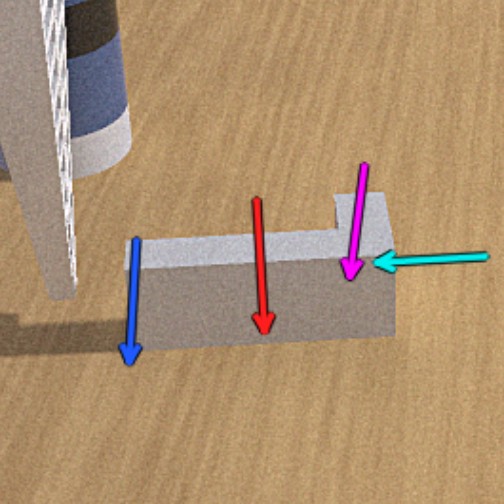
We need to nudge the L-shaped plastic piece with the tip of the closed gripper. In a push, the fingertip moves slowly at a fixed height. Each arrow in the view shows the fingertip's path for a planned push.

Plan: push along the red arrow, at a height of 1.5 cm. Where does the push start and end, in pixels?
From (256, 200) to (264, 330)

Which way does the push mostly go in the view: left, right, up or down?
down

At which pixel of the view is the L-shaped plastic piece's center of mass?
(282, 281)

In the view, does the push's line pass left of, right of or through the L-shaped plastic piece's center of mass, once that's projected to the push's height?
Left of it

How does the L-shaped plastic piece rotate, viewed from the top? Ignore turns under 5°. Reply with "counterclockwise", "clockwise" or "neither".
counterclockwise
